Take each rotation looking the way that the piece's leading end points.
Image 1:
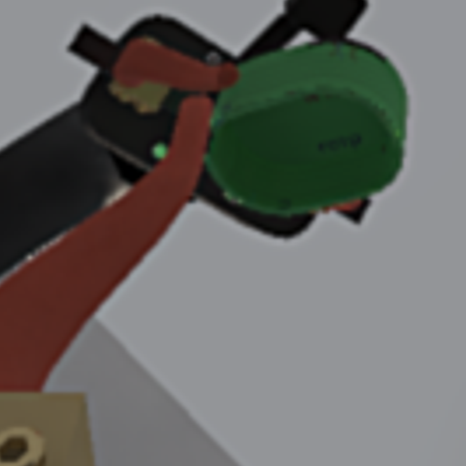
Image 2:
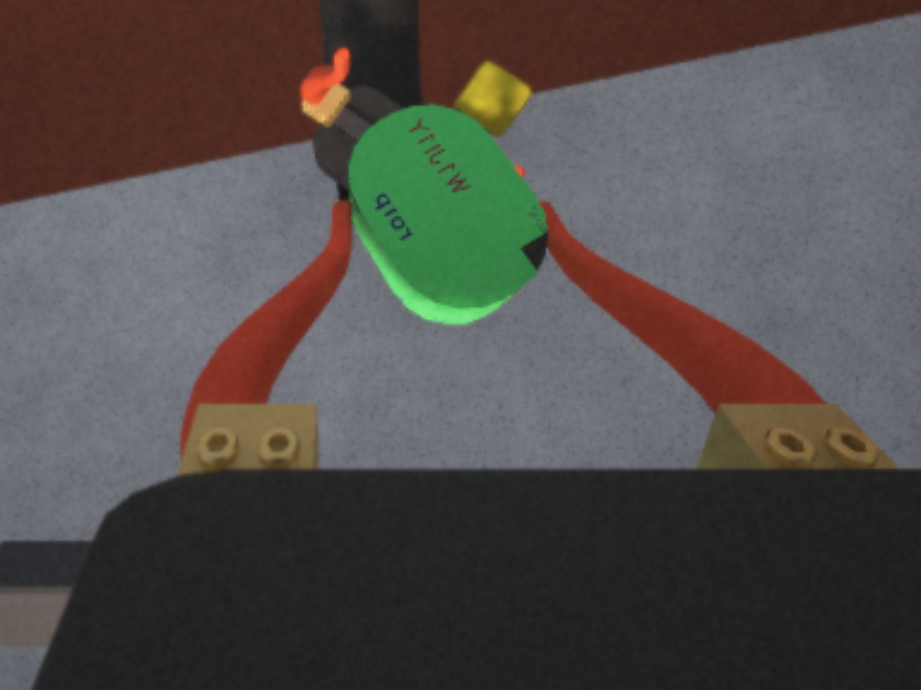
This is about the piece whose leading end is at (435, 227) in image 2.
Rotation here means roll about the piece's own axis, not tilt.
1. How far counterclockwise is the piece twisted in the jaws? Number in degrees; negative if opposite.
30.2

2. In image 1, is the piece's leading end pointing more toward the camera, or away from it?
toward
